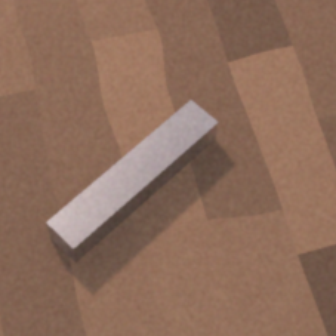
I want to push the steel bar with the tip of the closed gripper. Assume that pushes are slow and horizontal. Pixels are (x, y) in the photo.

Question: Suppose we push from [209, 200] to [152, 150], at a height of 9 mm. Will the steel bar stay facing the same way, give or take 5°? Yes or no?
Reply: No
